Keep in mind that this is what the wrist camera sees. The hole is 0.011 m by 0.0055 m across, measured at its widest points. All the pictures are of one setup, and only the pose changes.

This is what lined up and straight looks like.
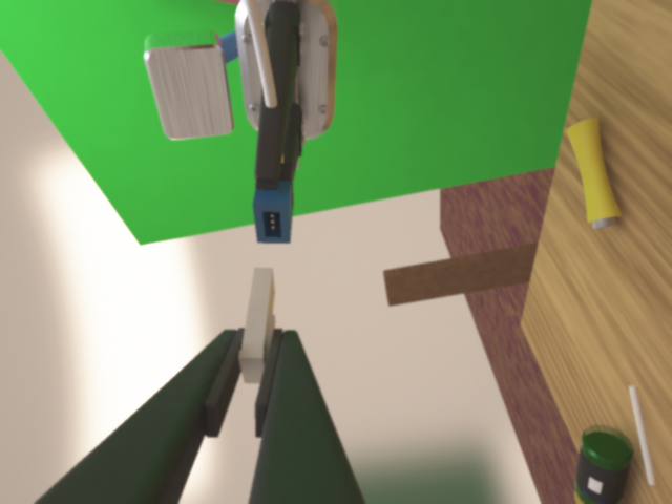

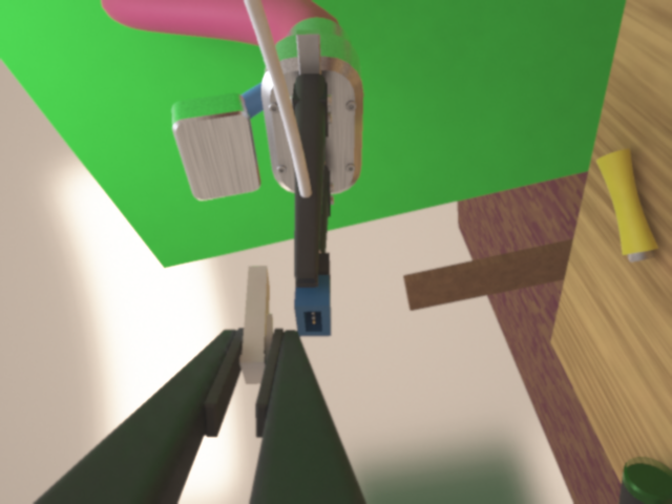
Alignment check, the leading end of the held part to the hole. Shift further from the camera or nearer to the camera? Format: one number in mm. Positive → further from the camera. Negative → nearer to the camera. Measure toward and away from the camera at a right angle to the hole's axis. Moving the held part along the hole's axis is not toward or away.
20.8
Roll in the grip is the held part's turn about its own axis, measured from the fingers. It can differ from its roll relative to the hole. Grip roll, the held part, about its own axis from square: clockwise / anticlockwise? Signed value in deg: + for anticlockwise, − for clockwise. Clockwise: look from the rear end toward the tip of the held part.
0
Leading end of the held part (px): (259, 276)

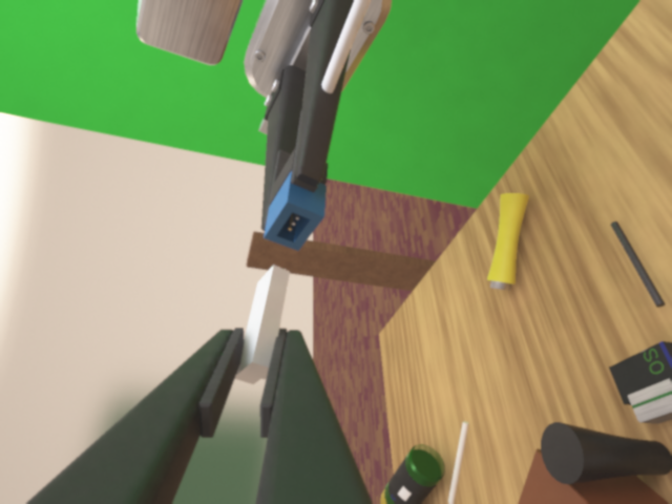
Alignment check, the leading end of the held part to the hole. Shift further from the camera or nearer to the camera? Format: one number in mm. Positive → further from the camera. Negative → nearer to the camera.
-10.4
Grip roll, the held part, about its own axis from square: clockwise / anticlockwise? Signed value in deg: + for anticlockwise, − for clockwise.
-29
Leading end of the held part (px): (273, 276)

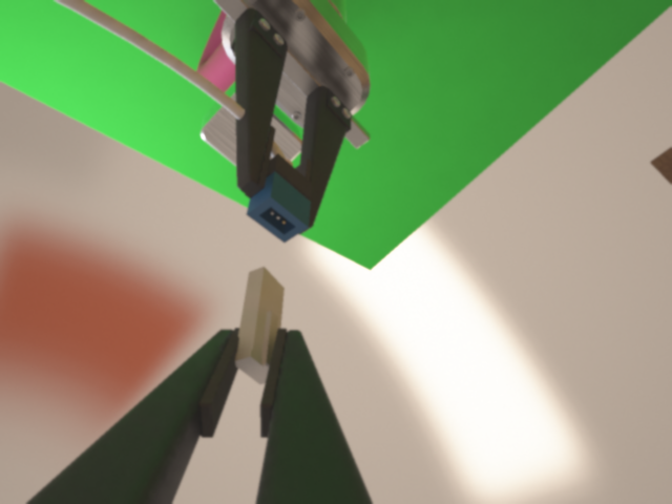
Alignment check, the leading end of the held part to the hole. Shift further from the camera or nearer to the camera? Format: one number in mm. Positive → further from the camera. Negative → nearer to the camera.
-2.0
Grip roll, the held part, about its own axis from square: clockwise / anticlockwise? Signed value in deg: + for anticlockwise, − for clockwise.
29
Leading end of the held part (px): (267, 279)

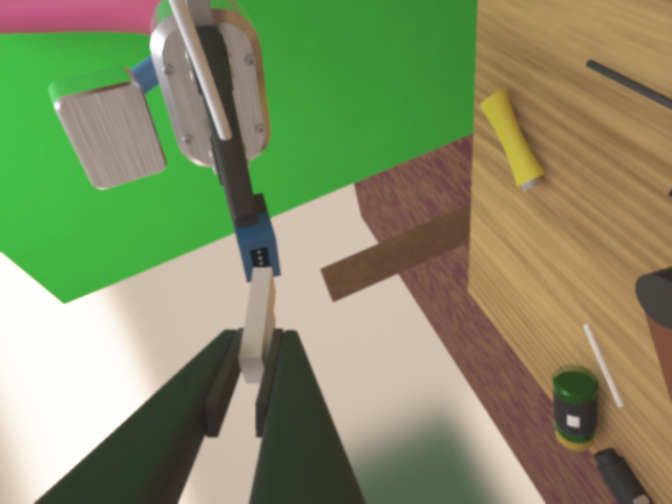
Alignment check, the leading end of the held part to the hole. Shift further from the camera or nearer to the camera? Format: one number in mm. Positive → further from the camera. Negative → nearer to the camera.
2.8
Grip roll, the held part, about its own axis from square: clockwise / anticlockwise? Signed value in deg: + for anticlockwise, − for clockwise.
3
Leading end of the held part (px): (265, 279)

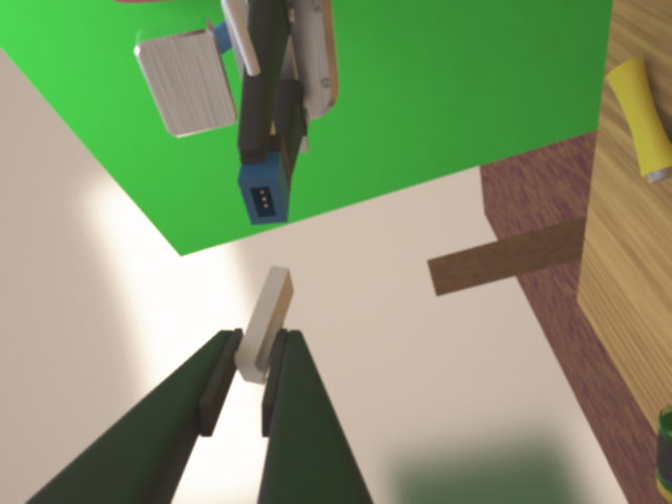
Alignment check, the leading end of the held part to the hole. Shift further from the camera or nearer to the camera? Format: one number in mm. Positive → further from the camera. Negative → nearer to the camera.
-11.5
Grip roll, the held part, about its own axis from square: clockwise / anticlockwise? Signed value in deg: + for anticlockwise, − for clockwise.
6
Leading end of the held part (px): (283, 278)

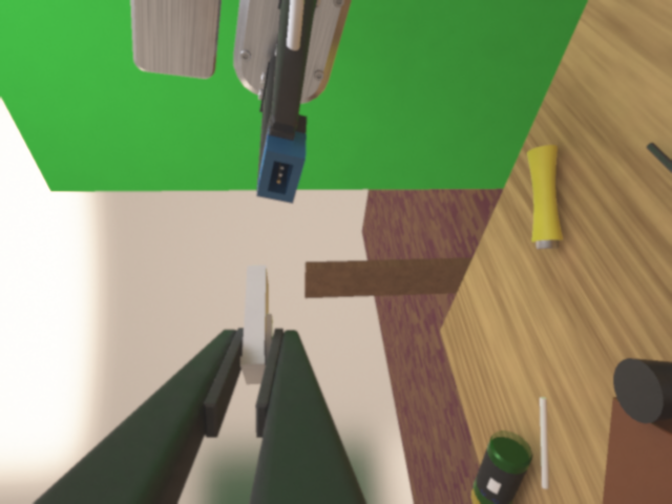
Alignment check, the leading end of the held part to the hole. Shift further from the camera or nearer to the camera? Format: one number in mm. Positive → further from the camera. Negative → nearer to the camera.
-17.7
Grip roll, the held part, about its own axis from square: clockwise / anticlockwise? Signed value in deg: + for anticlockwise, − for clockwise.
0
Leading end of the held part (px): (258, 275)
